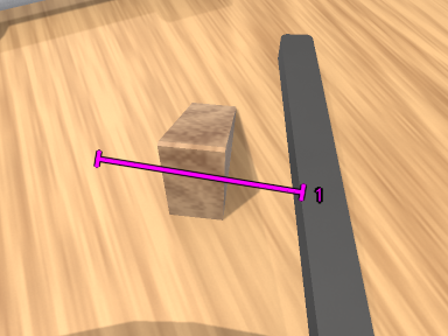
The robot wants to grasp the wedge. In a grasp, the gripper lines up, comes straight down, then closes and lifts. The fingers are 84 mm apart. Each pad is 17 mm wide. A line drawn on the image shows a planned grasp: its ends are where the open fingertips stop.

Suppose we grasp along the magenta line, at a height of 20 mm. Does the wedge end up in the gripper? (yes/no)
yes
